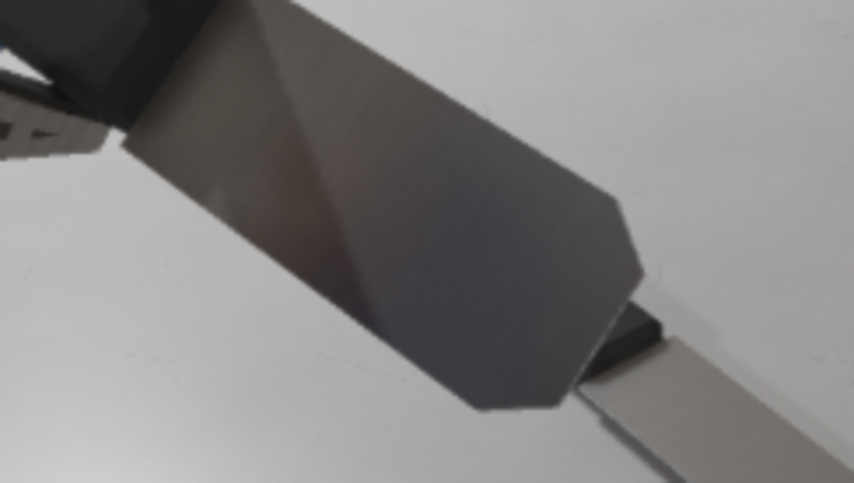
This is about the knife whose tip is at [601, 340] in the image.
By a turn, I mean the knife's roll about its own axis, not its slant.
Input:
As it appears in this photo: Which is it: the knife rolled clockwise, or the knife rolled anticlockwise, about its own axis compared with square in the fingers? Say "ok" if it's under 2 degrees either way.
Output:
Clockwise
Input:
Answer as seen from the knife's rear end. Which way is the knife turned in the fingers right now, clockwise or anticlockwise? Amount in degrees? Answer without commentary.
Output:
8 degrees anticlockwise
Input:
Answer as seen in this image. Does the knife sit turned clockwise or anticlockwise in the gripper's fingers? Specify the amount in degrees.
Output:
8 degrees clockwise
